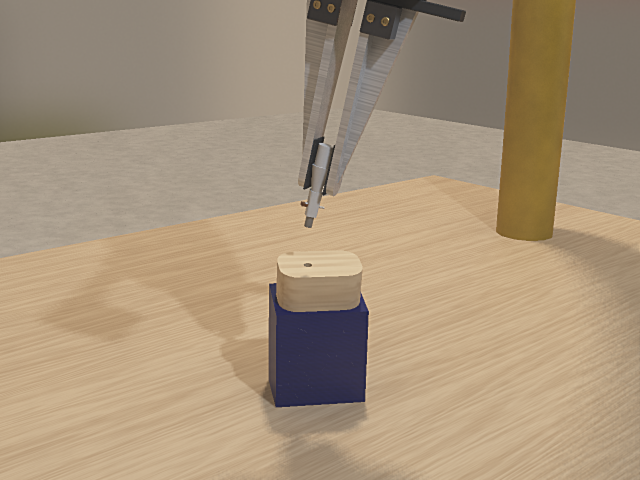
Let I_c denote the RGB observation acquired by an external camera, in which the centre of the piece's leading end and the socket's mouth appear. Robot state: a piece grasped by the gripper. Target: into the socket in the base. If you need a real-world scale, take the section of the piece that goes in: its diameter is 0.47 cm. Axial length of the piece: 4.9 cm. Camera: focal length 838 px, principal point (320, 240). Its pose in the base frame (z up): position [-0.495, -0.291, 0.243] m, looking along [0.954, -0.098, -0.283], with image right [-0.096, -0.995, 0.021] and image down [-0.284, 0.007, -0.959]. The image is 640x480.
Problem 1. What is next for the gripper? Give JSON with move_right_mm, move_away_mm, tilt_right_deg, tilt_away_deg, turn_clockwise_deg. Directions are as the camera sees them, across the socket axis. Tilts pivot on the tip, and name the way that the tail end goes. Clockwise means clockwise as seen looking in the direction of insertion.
{"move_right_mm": 1.1, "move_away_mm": -0.8, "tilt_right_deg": -10, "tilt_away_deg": -9, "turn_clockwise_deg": 0}
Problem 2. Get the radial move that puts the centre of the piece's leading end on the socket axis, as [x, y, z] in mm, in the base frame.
[-0.9, -1.0, -0.2]
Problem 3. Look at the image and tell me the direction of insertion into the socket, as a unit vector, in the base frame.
[0.18, 0.01, -0.98]
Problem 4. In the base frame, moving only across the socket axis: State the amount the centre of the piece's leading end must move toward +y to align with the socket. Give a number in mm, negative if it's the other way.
-1.0
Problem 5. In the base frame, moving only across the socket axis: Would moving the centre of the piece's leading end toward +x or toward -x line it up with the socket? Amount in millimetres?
0.9 mm -x
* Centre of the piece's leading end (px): (307, 226)
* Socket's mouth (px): (307, 265)
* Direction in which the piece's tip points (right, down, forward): [-0.22, 0.93, 0.30]
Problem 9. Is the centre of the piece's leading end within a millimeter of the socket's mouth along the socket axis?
No
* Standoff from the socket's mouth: 25.1 mm
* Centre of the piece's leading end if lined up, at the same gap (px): (309, 227)
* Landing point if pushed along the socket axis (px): (306, 264)
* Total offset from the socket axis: 1.4 mm
